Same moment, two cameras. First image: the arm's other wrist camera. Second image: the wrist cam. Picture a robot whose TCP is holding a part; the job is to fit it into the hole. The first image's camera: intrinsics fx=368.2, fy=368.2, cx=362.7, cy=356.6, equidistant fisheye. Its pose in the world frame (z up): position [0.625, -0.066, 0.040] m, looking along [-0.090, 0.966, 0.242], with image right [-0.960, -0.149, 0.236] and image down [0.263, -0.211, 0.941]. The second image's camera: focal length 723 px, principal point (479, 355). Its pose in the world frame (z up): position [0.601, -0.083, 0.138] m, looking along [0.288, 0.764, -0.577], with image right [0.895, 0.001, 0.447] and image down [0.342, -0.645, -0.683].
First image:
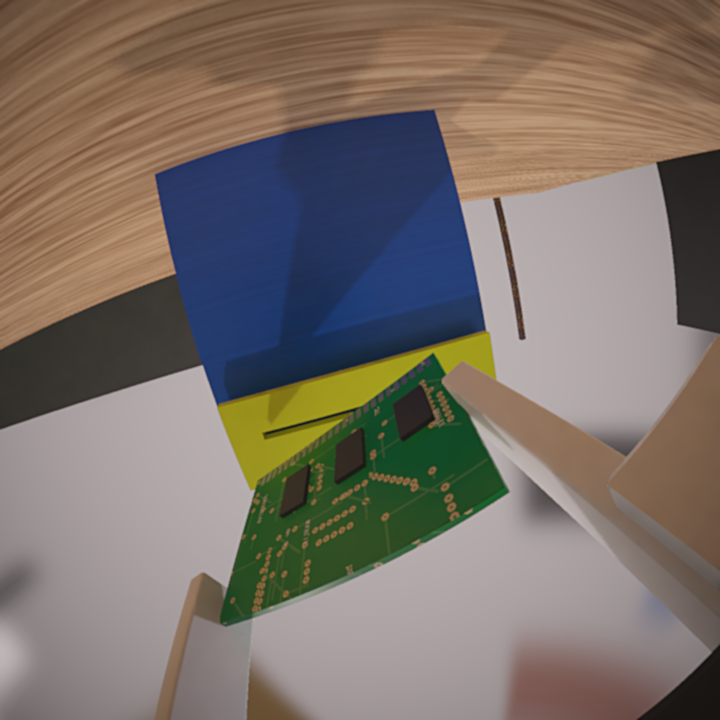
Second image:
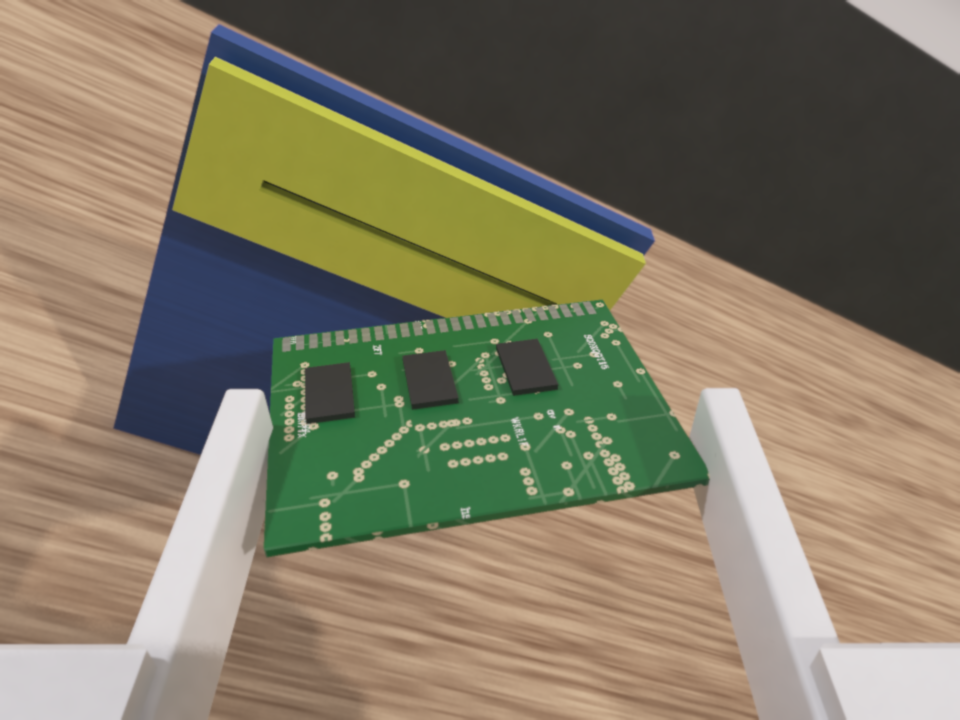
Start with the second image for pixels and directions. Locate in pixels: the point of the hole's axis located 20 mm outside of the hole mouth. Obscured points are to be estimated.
(407, 322)
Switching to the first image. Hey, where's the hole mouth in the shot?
(362, 409)
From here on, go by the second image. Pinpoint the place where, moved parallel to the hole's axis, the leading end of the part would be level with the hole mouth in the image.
(446, 277)
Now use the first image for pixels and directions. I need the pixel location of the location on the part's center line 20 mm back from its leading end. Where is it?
(335, 486)
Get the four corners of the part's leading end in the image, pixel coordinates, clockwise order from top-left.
(259, 478), (430, 353), (434, 359), (264, 482)
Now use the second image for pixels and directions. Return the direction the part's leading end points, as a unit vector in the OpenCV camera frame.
[-0.20, -0.59, 0.78]
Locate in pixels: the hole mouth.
(416, 250)
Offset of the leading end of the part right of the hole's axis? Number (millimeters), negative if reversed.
5
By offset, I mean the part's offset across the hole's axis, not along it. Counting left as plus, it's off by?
-5 mm
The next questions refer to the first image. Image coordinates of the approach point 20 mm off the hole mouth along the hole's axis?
(376, 442)
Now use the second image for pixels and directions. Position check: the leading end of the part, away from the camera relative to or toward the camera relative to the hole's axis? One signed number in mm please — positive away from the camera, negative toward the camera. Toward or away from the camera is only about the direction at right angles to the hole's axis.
5
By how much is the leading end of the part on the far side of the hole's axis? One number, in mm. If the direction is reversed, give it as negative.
5
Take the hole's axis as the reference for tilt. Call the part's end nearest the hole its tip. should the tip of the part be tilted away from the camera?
no
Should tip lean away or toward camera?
toward
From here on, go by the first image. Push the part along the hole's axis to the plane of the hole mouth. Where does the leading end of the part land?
(334, 407)
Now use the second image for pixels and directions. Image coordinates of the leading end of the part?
(443, 321)
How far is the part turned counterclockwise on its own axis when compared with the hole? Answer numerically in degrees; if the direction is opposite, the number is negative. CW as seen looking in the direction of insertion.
27
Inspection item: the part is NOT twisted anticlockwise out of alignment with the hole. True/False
False
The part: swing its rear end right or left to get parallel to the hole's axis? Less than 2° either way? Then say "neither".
left
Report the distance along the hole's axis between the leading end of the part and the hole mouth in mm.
13 mm
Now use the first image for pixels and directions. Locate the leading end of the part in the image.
(338, 426)
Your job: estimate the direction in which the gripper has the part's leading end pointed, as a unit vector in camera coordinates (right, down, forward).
[-0.03, -0.38, 0.93]
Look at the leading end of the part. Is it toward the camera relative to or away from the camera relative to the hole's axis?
toward
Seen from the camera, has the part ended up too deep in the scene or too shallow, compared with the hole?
Too shallow
